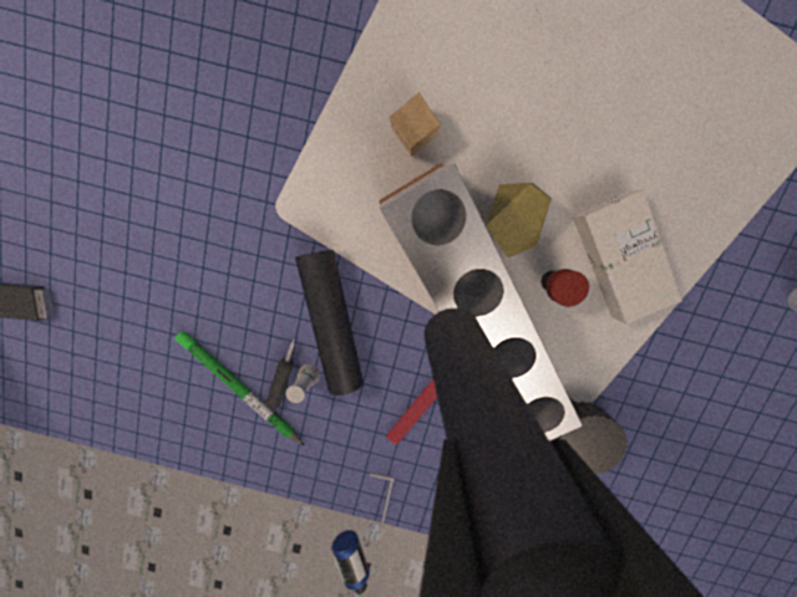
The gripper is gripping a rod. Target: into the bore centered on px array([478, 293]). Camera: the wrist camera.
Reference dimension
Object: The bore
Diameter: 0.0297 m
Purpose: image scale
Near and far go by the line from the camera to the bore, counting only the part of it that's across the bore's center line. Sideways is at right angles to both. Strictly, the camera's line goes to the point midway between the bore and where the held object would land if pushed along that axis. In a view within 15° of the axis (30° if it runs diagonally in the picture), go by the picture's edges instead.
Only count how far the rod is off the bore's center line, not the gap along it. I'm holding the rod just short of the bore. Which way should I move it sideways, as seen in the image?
Right.

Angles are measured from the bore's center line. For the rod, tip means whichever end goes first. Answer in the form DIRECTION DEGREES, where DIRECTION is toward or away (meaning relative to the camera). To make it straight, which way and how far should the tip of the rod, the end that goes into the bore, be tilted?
away 3

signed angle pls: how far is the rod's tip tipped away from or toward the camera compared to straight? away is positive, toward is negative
-3°

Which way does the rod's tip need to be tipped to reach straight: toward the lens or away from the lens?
Away from the lens, by 3°.

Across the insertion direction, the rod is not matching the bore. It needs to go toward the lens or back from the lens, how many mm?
Toward the lens, 1 mm.

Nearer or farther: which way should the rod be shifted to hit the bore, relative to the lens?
Nearer
